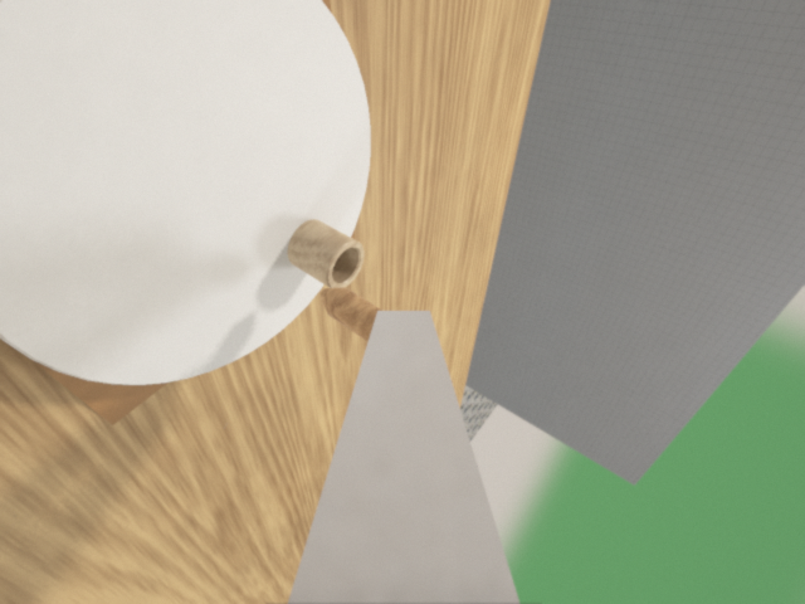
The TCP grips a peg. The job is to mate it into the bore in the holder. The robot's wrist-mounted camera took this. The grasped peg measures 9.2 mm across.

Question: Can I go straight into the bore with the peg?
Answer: No. Move the peg 0.010 m up in the image and 0.003 m away from the camera. Then slide it straight in.
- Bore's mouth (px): [347, 266]
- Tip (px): [324, 293]
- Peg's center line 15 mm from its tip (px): [363, 318]
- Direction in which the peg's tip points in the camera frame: [-0.79, -0.47, 0.40]
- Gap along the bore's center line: 0.000 m
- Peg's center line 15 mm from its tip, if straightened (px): [363, 318]
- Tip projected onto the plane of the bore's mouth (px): [323, 292]
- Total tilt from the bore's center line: 1°
